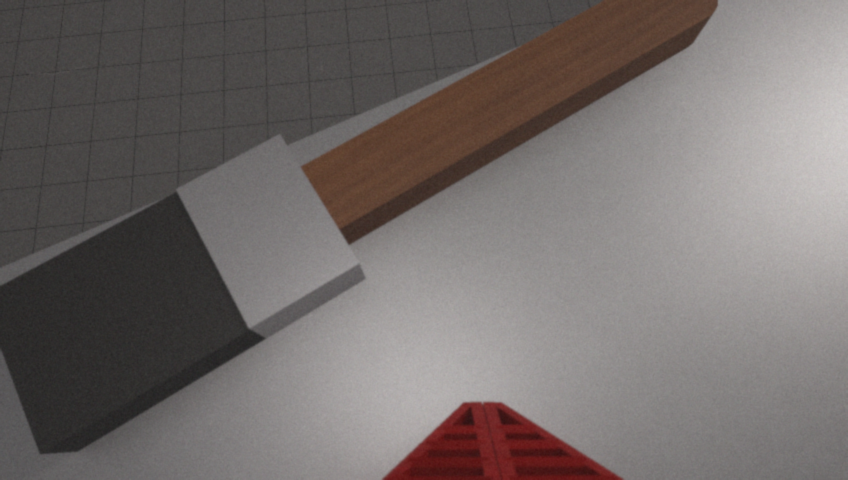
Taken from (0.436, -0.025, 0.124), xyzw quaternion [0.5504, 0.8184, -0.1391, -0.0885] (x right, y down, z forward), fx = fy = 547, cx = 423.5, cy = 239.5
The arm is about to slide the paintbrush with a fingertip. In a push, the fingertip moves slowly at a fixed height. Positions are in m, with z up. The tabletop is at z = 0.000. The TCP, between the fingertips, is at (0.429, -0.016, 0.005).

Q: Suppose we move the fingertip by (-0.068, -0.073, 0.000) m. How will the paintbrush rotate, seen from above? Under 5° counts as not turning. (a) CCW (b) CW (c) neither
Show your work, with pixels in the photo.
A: The push goes from (482, 412) to (310, 49).
In the photo, it goes mostly up.
The center of mass is at (346, 194).
The push's line passes right of the center of mass.
Pushing up, right of the center of mass, turns it counterclockwise.
Answer: a

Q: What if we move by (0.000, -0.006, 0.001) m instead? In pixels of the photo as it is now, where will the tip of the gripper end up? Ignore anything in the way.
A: (454, 400)

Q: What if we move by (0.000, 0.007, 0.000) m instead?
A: (513, 425)
